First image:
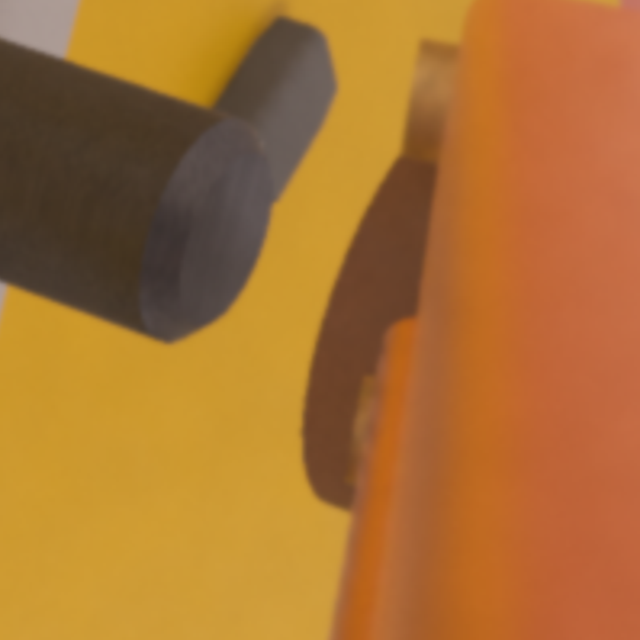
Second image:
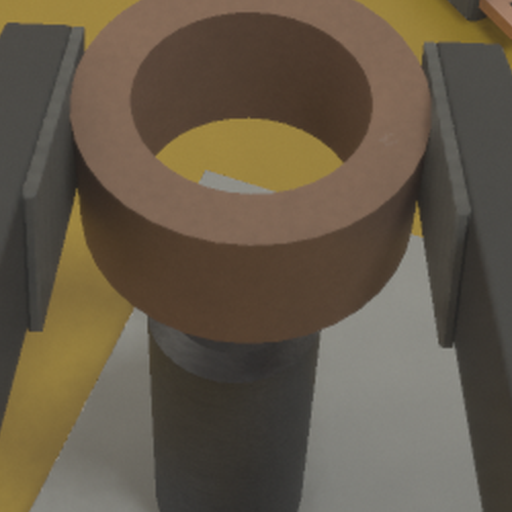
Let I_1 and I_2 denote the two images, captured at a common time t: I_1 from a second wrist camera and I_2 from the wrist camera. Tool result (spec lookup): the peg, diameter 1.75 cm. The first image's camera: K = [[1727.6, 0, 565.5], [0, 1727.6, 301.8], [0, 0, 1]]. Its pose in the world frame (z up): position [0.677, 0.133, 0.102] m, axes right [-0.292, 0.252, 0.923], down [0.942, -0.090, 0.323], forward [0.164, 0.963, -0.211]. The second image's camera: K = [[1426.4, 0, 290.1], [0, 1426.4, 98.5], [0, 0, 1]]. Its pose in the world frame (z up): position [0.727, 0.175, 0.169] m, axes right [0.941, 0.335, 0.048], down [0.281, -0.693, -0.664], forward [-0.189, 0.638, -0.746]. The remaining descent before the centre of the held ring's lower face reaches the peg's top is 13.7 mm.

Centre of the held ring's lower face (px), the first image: (399, 305)
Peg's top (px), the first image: (228, 240)
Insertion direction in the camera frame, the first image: [-0.92, -0.32, 0.21]
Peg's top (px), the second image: (235, 294)
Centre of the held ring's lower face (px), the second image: (247, 202)
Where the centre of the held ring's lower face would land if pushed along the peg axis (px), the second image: (244, 287)
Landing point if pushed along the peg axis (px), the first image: (232, 246)
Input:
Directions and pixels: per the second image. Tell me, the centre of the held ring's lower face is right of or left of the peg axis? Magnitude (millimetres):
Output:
Right, 0.8 mm
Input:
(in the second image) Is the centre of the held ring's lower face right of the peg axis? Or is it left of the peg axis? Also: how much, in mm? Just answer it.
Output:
Right, 0.8 mm
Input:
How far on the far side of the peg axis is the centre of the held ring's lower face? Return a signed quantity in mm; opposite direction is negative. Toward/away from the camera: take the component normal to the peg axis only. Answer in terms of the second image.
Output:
0.8
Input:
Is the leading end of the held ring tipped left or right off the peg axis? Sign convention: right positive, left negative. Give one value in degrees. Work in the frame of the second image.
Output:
0
